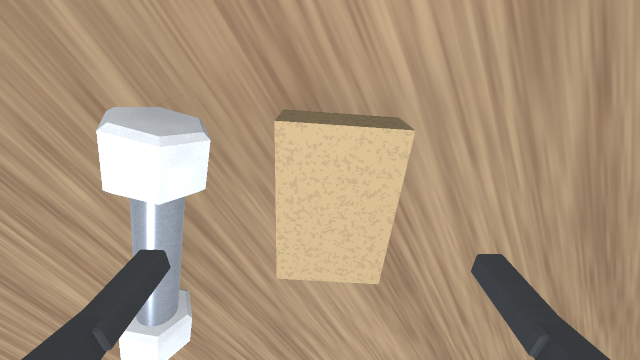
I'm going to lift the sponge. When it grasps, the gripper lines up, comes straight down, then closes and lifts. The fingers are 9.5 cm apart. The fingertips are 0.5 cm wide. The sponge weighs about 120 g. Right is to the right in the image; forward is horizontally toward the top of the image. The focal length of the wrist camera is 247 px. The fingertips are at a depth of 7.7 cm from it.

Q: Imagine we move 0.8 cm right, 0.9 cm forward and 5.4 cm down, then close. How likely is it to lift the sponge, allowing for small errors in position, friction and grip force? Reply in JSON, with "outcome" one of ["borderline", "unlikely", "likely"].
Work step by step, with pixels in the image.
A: Open fingertips: [242, 166] and [434, 168]
Their height above the table: 1.8 cm
Way in: clear.
The fingers overlap it by 0.8 cm from their tips.
Width at the pads: 5.9 cm
Once gripped, the pads press on it head-on.
Weight: about 120 g
Center of mass: [334, 202], 2.4 cm horizontally from the middle of where it's gripped
The pads can hold that.
Answer: {"outcome": "likely"}

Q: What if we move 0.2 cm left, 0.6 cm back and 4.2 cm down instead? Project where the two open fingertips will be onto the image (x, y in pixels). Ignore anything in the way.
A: [216, 204] and [416, 207]

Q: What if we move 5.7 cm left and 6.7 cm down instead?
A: [133, 170] and [303, 172]

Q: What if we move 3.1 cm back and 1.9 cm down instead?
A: [212, 280] and [429, 283]

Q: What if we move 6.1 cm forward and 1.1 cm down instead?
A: [126, 35] and [516, 38]

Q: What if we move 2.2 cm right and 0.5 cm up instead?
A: [235, 270] and [557, 274]

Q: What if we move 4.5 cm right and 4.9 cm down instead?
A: [316, 187] and [511, 189]

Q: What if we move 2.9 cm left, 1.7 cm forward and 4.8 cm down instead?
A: [153, 153] and [361, 155]
